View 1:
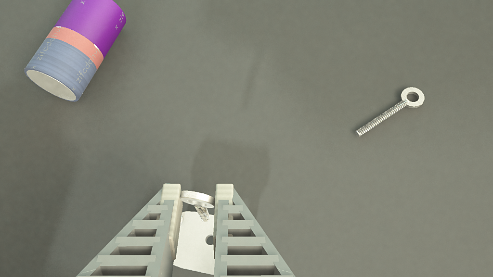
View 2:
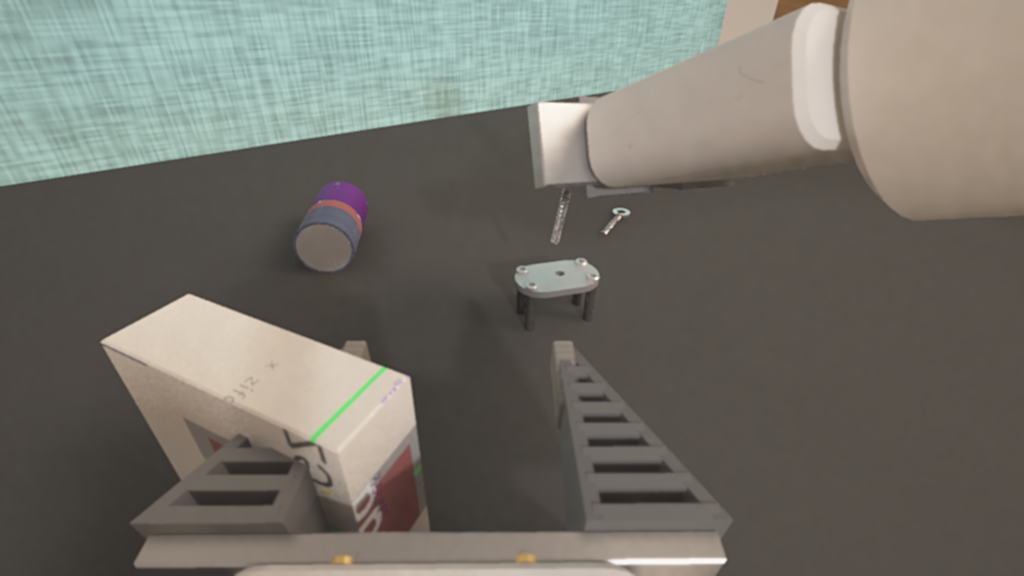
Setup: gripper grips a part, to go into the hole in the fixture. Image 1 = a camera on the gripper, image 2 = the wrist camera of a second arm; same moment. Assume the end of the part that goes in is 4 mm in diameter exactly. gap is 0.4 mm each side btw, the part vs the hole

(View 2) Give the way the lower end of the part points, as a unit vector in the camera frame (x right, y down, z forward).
[-0.16, 0.81, 0.56]
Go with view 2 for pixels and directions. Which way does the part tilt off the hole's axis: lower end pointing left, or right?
left
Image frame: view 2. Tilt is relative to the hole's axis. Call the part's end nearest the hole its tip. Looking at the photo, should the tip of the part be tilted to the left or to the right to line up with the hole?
To the right.
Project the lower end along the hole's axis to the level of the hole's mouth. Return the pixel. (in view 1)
(210, 225)
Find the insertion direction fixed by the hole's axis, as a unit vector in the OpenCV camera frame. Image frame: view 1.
[0.09, 0.42, 0.90]
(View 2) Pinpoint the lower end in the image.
(554, 242)
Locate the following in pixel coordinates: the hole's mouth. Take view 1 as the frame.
(210, 239)
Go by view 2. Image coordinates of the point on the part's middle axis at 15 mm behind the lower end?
(561, 214)
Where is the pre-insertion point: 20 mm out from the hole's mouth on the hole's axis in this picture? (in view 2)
(563, 237)
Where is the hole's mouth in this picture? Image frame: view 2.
(559, 273)
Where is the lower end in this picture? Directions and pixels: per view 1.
(205, 217)
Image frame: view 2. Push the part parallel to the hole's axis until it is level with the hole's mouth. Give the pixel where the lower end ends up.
(552, 267)
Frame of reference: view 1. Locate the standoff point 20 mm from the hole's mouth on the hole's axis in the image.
(202, 230)
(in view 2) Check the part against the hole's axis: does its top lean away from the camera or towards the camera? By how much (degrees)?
0.5° towards
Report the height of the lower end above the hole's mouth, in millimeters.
14
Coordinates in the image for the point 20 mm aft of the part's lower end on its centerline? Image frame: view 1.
(201, 209)
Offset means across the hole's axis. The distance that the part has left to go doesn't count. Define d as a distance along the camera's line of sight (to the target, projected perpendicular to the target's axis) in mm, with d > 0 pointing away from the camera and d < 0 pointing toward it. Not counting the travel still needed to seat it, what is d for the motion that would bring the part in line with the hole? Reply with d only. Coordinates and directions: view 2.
-5
